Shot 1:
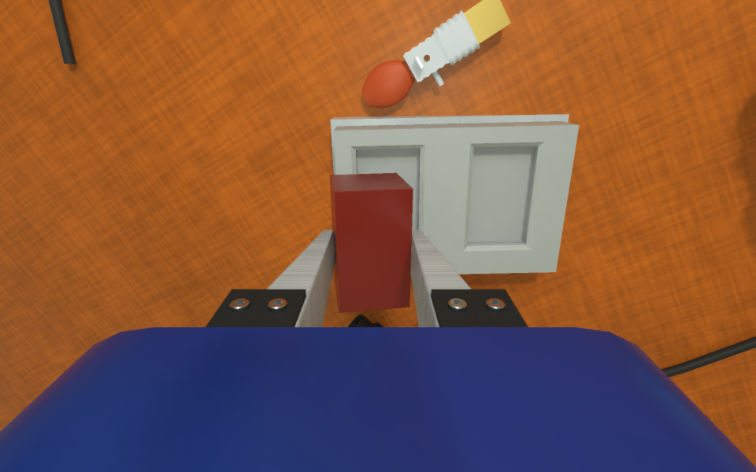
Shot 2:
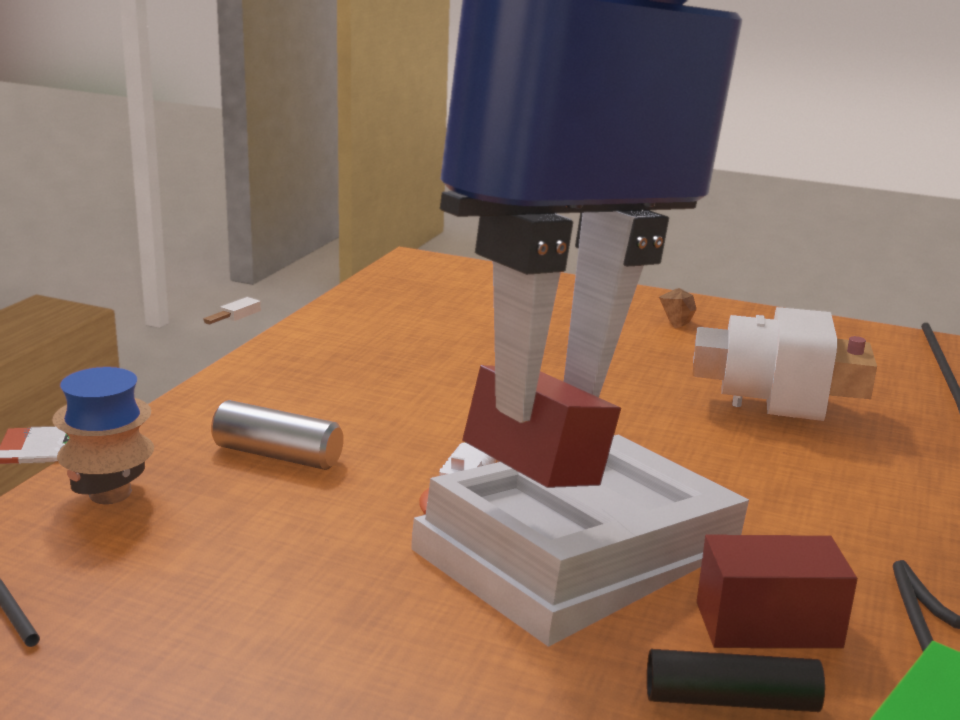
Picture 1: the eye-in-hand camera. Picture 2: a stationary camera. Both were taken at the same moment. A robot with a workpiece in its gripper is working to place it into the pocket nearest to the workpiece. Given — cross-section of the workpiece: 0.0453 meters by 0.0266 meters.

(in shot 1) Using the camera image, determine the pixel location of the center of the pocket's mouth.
(388, 201)

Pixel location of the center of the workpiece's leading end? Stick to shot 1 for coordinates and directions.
(364, 227)

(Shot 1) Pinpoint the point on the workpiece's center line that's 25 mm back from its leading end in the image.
(372, 249)

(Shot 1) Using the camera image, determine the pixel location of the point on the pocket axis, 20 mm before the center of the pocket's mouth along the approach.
(389, 215)

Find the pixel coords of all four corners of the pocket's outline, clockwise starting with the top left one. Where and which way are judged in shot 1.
(355, 150), (420, 149), (418, 248), (359, 249)

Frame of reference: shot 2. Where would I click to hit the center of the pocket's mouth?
(533, 501)

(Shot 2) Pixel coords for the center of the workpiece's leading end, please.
(529, 463)

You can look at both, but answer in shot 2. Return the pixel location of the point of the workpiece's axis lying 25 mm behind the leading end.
(547, 396)

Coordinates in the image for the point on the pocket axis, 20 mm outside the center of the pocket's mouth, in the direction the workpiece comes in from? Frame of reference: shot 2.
(541, 451)

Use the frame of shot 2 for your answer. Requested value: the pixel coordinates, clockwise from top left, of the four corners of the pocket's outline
(463, 482), (518, 469), (606, 519), (550, 536)

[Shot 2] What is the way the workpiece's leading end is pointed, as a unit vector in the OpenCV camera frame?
[-0.23, 0.95, 0.19]

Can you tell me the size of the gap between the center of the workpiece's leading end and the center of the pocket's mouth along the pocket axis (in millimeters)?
19.4 mm

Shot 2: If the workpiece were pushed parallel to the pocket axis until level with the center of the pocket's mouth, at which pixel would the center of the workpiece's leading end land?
(522, 512)

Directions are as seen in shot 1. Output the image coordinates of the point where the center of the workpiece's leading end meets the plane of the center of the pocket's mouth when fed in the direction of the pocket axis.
(365, 213)

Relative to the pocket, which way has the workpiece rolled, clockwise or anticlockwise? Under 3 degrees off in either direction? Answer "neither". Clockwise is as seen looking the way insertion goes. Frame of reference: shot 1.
neither

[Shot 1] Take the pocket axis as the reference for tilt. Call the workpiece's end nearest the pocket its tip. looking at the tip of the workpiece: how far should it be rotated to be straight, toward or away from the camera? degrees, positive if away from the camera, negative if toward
-2°

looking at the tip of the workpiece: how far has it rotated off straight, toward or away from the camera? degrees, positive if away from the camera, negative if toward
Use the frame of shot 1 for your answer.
+2°

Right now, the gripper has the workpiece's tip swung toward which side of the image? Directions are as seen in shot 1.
Left

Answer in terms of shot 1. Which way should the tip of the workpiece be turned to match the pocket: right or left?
Right

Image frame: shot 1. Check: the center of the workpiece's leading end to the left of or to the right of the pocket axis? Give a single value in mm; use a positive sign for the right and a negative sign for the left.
-10.6

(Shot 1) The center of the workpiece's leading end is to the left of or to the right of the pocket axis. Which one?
Left

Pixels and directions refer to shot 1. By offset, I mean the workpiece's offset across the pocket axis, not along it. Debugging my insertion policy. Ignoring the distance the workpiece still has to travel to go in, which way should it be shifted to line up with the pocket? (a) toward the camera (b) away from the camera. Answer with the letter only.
a

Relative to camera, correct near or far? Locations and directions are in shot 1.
Near

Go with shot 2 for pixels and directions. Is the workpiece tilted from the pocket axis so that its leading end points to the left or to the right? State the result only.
Left

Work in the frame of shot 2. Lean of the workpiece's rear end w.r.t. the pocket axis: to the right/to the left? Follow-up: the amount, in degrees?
Right, 5 degrees

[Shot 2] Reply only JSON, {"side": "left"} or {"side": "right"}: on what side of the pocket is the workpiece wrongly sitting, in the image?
{"side": "left"}

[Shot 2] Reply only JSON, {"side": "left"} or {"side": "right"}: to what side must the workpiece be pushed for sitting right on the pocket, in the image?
{"side": "right"}
